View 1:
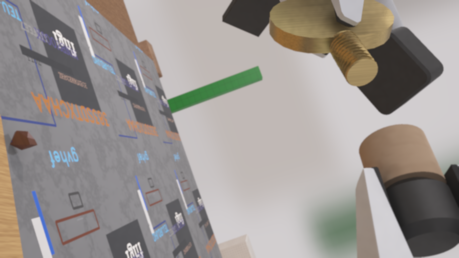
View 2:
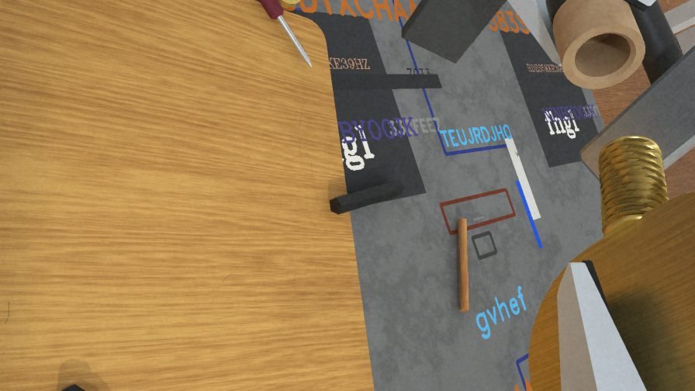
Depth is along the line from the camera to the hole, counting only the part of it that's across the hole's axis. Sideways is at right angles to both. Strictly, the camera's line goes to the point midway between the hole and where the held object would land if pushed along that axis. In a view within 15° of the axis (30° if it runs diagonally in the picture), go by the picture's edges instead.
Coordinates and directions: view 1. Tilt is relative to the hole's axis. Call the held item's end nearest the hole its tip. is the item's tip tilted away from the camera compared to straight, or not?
no
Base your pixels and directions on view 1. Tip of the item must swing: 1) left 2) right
1
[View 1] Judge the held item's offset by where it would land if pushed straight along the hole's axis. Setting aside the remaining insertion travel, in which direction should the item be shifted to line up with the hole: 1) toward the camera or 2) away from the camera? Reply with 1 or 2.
1
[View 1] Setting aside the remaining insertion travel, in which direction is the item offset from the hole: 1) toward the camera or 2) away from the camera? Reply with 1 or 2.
2
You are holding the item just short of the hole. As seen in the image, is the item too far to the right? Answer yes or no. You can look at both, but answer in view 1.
No
